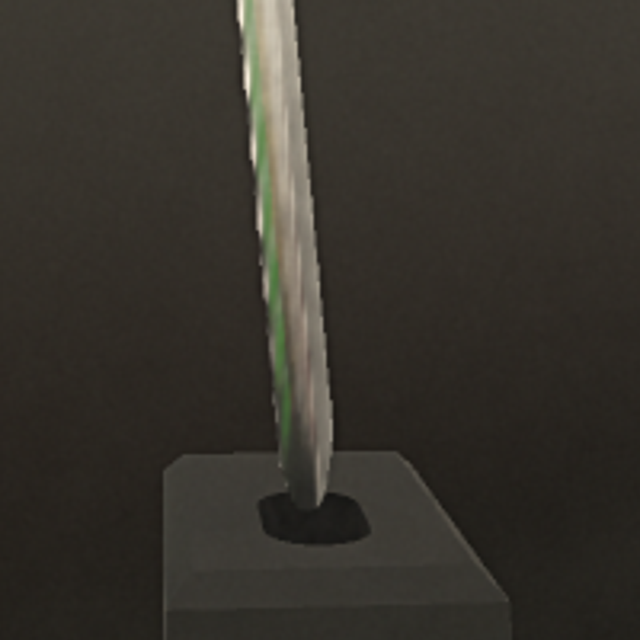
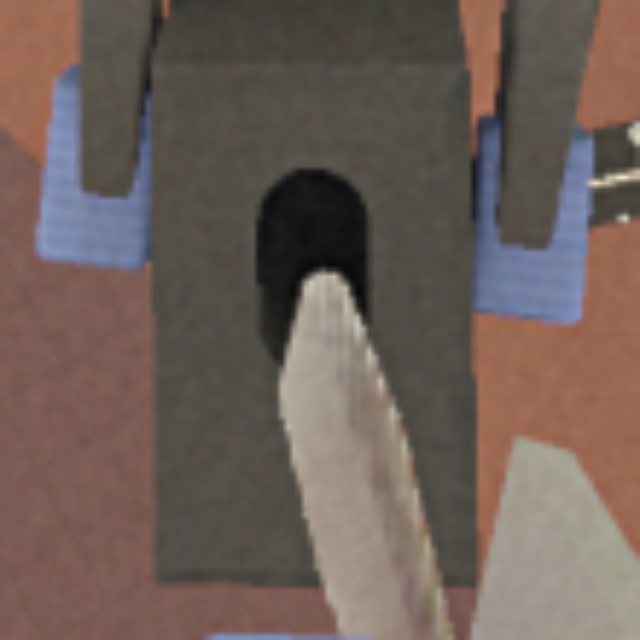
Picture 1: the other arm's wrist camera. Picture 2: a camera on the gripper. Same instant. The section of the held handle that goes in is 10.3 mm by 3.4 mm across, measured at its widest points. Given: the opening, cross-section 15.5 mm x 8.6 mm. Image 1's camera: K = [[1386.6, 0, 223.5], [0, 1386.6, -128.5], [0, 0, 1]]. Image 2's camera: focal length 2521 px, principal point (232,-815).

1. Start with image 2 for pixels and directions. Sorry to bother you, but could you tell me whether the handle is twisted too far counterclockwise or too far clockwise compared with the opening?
Clockwise
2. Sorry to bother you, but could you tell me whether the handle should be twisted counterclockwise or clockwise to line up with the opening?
Counterclockwise
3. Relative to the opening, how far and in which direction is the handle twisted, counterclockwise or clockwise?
It's twisted 16° clockwise.
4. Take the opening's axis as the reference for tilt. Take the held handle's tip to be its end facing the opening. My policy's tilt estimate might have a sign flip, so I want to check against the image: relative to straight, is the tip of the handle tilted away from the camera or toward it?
The tip is tilted away from the camera.
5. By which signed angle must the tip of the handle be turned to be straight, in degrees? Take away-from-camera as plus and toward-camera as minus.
-7°
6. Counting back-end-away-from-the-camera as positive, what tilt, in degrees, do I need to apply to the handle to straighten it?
7 degrees
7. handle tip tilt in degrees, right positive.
-5
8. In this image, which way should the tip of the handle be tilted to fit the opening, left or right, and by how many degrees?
Right, 5 degrees
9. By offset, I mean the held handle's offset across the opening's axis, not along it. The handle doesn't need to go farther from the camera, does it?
No, it doesn't.
